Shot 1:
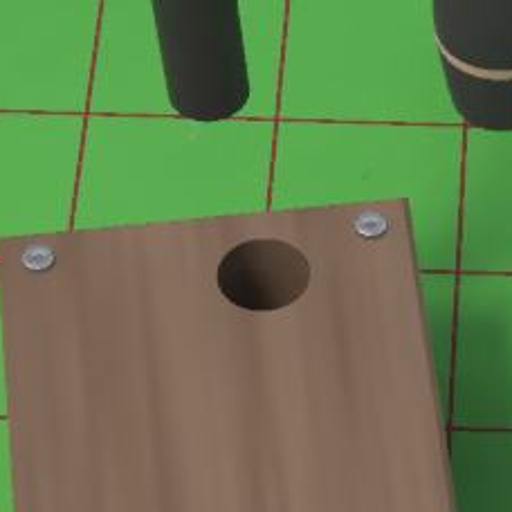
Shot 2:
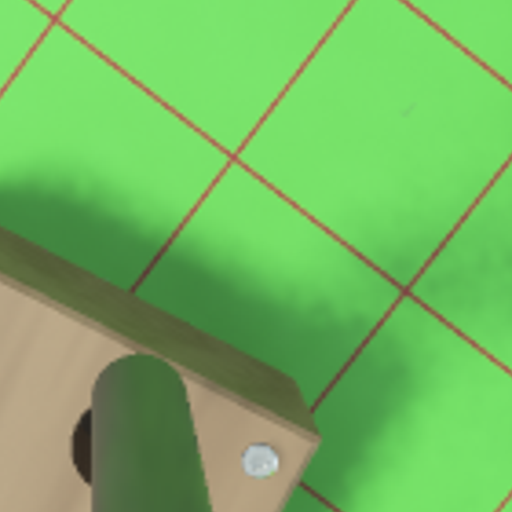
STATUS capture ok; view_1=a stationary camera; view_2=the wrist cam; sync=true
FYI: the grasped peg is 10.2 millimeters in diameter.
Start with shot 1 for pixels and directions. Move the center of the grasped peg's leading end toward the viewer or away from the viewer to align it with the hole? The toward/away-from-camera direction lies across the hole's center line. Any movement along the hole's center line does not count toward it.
toward
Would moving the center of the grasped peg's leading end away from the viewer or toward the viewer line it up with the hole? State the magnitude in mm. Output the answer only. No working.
10 mm toward
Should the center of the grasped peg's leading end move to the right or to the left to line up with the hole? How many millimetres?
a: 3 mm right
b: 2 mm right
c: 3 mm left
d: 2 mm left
a
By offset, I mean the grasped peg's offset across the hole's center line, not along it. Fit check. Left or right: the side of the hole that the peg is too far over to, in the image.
Left
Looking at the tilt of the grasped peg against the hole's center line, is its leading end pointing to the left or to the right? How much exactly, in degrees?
0°
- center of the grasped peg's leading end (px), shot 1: (208, 91)
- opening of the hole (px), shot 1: (263, 274)
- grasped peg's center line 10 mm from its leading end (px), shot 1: (199, 33)
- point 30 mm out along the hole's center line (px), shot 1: (240, 114)
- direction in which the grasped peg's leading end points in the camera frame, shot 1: [-0.06, 0.48, 0.87]
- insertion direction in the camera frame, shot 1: [-0.06, 0.48, 0.87]
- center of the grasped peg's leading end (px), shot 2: (139, 401)
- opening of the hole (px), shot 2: (123, 447)
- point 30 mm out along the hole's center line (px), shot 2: (127, 511)
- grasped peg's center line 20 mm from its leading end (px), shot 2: (143, 443)
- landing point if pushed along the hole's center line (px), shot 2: (134, 359)
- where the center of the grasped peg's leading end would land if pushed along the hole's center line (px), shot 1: (229, 220)
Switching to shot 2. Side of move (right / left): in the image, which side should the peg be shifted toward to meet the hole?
Left
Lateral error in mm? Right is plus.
1 mm
